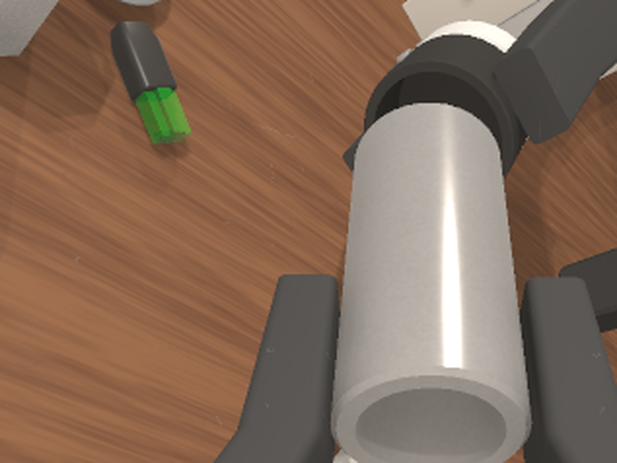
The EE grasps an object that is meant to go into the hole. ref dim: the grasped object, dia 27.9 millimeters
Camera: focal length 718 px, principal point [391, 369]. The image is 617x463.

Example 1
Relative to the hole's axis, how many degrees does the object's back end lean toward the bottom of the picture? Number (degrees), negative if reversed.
+10
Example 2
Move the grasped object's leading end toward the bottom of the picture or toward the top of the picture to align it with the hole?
Down
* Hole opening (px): [435, 141]
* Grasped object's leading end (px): [427, 169]
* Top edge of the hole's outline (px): [438, 72]
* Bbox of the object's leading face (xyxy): [354, 102, 500, 226]
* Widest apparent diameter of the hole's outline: 137 px
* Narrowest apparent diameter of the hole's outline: 122 px
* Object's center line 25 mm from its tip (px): [428, 259]
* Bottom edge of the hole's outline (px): [433, 202]
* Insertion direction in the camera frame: [0.36, -0.62, 0.70]
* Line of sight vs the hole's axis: 29 degrees
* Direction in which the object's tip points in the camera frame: [0.02, -0.78, 0.62]
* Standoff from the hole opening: 16.5 mm
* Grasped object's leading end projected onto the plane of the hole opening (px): [452, 135]
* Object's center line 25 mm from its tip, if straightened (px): [379, 233]
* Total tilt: 22 degrees
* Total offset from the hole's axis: 4.0 mm
